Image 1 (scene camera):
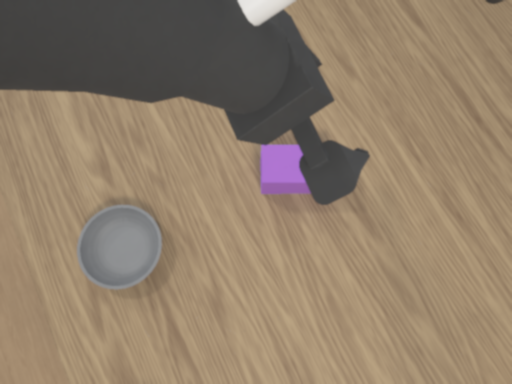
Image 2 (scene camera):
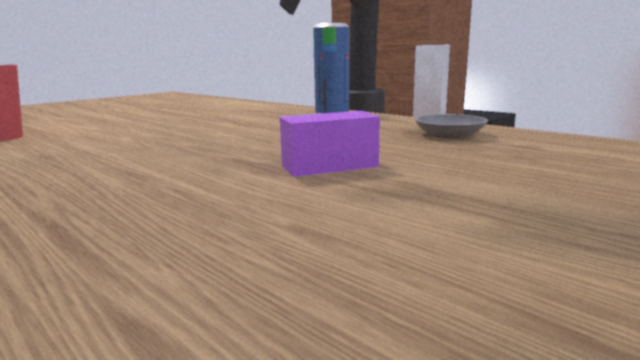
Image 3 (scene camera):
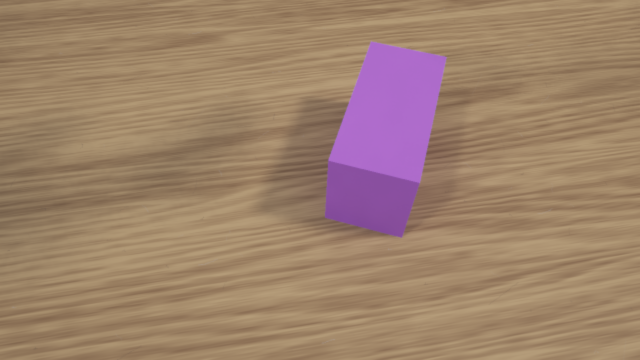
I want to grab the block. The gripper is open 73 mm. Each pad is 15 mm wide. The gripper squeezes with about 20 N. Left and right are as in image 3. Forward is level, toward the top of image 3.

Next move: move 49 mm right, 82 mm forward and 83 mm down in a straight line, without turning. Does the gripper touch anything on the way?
No
